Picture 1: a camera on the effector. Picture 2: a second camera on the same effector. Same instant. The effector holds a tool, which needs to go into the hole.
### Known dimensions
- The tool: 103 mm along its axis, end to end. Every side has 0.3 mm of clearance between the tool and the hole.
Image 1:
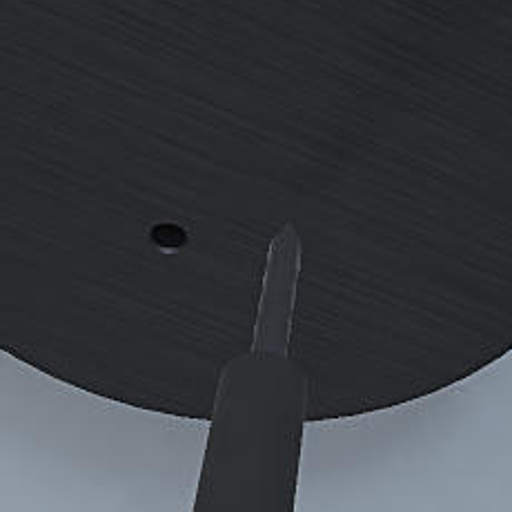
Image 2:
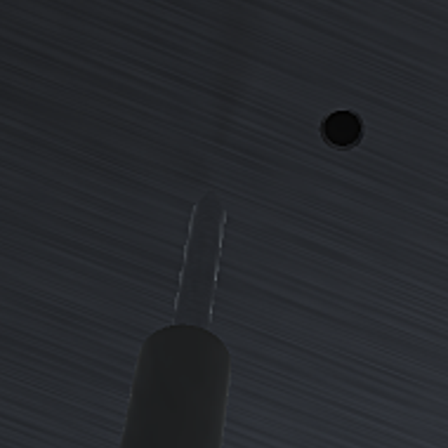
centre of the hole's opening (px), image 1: (168, 238)
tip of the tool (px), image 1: (289, 224)
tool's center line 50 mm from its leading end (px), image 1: (256, 431)
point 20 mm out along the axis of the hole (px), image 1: (151, 336)
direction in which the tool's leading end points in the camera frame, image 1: [0.00, -0.52, 0.85]
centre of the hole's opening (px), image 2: (342, 129)
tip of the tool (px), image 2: (212, 190)
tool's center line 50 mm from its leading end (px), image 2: (177, 410)
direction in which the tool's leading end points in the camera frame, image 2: [0.00, -0.52, 0.85]
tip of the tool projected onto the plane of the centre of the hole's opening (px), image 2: (215, 184)
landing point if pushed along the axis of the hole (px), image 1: (290, 210)
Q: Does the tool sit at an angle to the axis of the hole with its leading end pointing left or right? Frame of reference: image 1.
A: right
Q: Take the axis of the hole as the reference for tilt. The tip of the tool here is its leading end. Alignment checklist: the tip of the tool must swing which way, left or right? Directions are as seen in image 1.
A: left
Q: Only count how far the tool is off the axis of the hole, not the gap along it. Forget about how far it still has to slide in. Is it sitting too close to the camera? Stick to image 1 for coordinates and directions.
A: Yes
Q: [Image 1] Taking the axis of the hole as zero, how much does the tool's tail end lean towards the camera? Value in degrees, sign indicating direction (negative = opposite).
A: 13
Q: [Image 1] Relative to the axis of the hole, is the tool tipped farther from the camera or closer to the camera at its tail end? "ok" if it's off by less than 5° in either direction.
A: closer
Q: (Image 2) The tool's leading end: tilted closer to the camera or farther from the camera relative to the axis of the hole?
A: closer
